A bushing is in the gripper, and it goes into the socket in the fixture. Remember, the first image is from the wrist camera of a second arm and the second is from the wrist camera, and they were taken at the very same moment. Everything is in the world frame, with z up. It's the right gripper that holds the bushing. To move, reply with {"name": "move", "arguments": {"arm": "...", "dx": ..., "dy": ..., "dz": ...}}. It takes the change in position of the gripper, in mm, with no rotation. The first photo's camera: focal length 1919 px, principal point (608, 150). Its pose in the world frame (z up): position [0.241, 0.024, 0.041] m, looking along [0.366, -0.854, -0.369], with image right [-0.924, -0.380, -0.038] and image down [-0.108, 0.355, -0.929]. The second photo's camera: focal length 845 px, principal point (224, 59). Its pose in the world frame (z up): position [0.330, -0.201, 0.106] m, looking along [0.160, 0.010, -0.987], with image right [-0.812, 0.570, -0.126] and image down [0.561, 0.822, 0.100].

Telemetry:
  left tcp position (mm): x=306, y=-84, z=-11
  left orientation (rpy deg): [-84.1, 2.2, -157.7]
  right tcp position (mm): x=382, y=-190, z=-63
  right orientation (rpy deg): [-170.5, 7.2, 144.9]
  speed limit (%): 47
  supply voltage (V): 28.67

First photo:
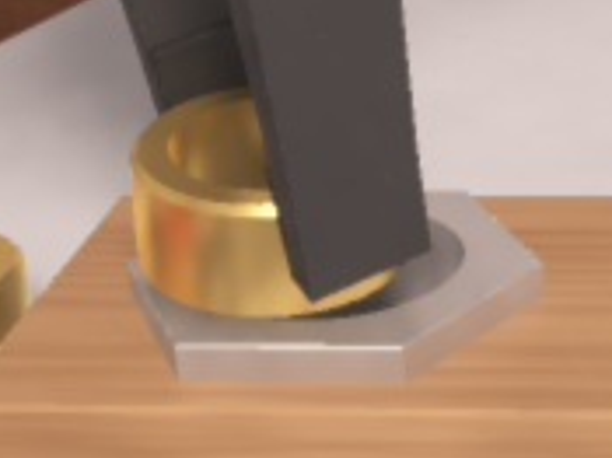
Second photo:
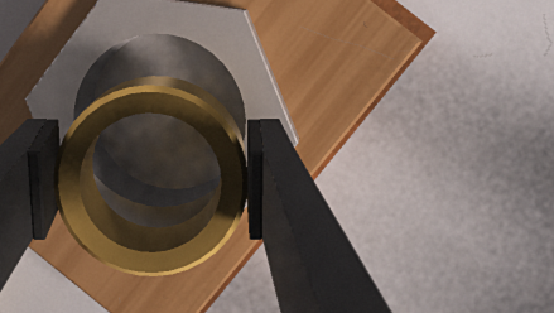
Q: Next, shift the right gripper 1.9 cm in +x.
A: {"name": "move", "arguments": {"arm": "right", "dx": 19, "dy": 0, "dz": 0}}
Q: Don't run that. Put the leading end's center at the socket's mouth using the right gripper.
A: {"name": "move", "arguments": {"arm": "right", "dx": -4, "dy": -7, "dz": -5}}
